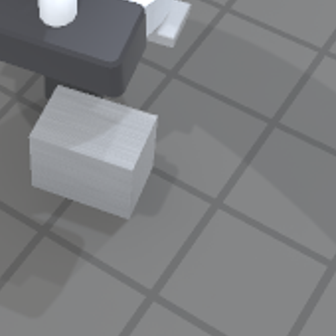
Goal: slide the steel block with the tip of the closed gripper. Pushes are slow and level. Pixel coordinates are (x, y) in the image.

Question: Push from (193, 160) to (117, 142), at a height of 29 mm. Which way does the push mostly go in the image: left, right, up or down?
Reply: left

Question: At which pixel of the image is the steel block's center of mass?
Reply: (93, 151)

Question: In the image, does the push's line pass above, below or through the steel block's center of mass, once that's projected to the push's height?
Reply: Through it

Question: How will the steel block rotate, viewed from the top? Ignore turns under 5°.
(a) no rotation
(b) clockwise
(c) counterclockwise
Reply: a
